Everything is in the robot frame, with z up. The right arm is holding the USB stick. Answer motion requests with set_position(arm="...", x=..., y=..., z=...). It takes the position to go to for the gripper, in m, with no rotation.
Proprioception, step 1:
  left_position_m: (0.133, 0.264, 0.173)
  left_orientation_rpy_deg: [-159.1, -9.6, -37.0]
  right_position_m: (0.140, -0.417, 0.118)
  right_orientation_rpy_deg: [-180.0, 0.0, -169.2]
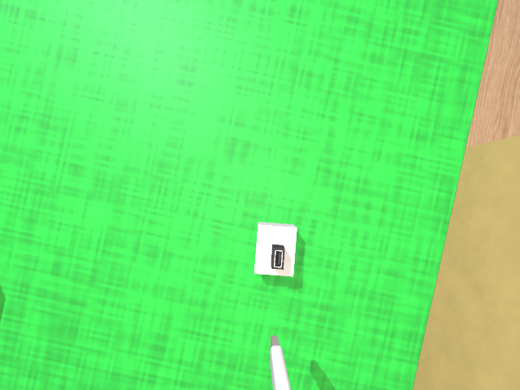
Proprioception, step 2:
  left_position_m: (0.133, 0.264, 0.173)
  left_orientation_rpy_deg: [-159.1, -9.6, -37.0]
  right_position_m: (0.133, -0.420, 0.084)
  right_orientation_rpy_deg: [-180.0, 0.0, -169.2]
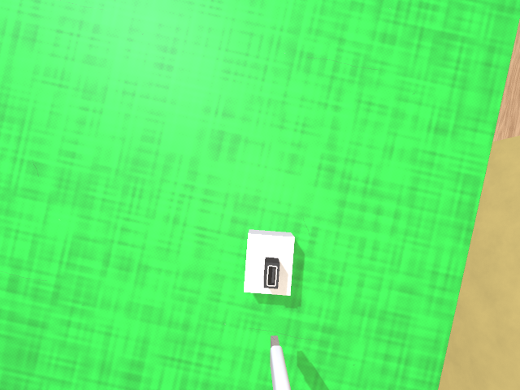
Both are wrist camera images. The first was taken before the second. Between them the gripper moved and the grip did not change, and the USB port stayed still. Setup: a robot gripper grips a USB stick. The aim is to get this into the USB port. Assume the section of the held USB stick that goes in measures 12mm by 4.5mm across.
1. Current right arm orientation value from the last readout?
[-180.0, 0.0, -169.2]

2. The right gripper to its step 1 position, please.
set_position(arm="right", x=0.140, y=-0.417, z=0.118)
